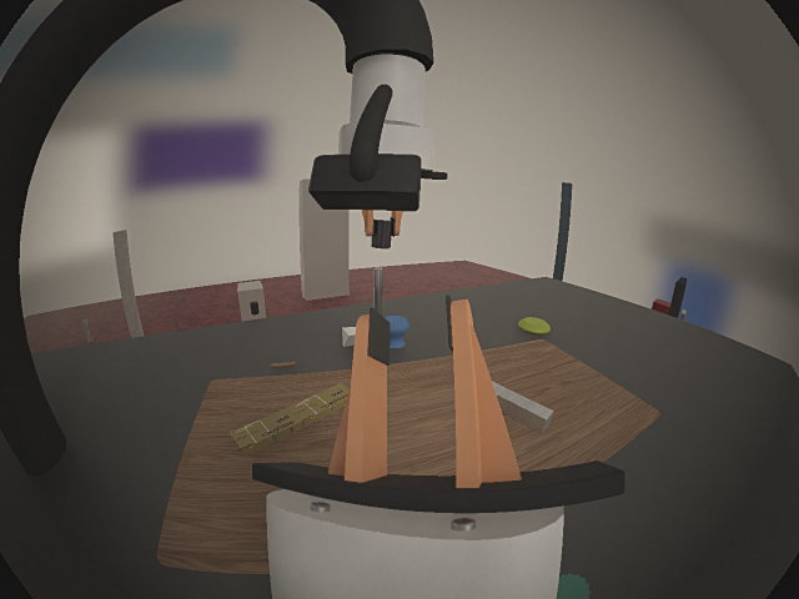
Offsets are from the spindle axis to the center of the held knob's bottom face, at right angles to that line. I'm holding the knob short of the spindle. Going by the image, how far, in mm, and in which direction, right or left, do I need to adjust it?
2 mm, left
